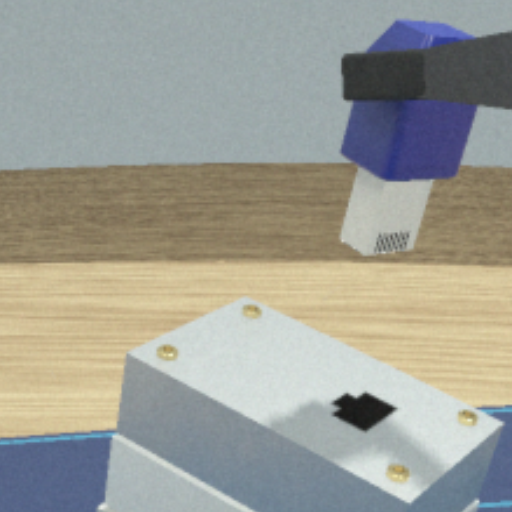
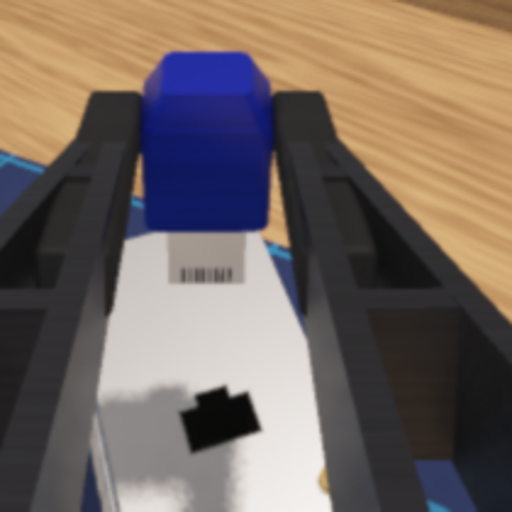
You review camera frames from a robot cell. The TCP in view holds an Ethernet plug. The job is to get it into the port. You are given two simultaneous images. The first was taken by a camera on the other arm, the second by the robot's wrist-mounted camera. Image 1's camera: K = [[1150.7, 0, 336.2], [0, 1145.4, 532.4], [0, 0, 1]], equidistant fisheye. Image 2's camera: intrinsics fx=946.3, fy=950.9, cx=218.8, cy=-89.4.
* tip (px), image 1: [376, 245]
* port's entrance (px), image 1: [365, 411]
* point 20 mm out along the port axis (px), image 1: [390, 317]
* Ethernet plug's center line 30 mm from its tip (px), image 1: [421, 83]
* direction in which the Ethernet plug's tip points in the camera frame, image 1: [-0.23, 0.77, 0.59]
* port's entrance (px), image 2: [220, 421]
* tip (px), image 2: [206, 266]
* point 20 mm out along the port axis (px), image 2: [218, 347]
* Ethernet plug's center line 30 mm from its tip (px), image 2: [207, 125]
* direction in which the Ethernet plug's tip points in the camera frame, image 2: [-0.01, 0.85, 0.52]
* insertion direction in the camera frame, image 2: [0.01, 0.86, 0.51]
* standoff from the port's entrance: 31.6 mm
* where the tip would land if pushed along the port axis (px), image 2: [210, 388]
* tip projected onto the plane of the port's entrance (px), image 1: [337, 397]
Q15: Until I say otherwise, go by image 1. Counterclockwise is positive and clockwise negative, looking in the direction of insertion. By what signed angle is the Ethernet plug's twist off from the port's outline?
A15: -17°
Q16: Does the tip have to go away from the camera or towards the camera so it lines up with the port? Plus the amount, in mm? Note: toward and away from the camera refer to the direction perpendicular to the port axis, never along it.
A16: towards, 2.5 mm
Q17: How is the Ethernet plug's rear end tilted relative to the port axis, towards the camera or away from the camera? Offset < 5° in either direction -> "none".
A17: none
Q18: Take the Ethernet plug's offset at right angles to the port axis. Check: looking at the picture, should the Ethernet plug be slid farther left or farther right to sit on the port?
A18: Farther right
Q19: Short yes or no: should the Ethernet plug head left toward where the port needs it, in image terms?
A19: No
